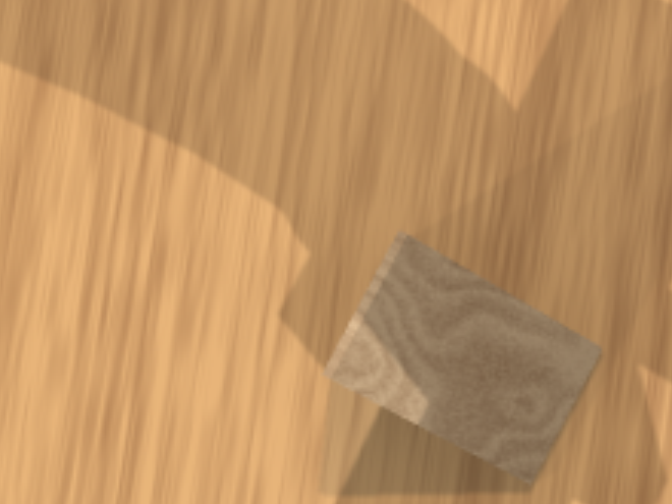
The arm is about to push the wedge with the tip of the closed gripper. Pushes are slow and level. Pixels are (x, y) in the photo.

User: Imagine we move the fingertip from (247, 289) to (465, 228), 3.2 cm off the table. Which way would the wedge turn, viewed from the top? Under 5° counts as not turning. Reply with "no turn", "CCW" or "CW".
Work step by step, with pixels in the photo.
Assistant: In the photo, it goes mostly right.
The center of mass is at (437, 346).
The push's line passes above the center of mass.
Pushing right, above the center of mass, turns it clockwise.
Answer: CW
